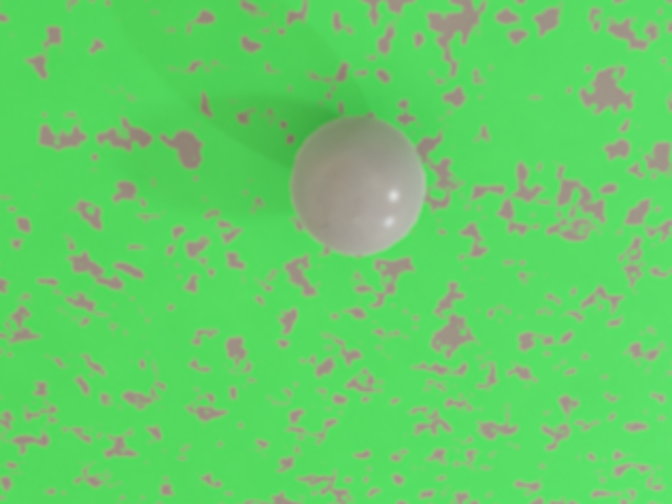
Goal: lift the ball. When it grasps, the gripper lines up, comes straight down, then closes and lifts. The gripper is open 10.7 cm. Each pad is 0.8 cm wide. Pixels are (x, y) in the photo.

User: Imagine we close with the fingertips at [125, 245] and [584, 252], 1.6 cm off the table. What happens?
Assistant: It slips out as the fingers close.
